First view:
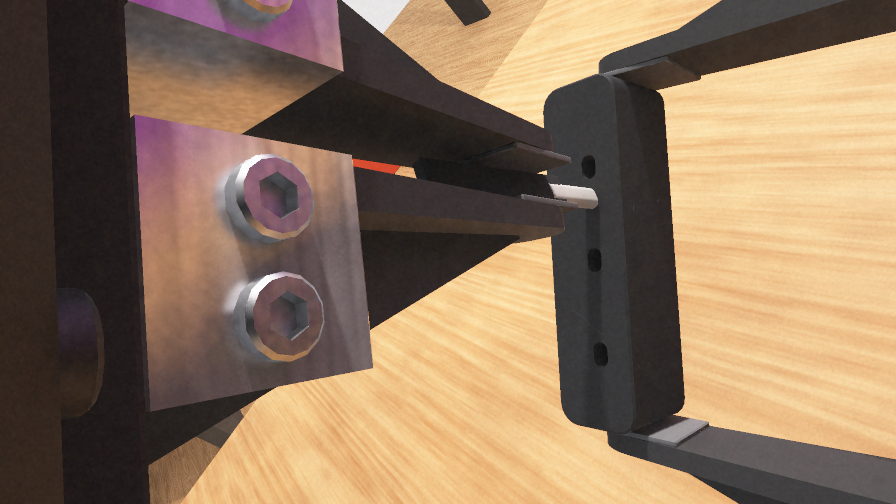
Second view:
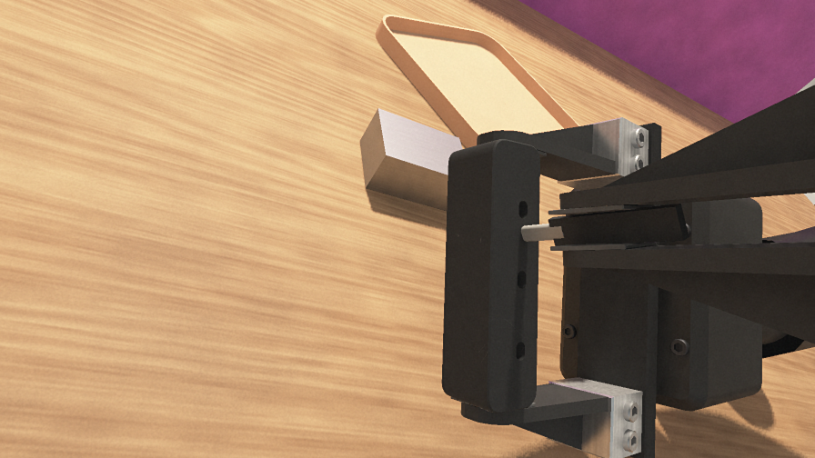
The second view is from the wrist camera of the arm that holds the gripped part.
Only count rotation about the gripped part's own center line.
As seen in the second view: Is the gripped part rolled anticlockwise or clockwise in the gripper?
Anticlockwise
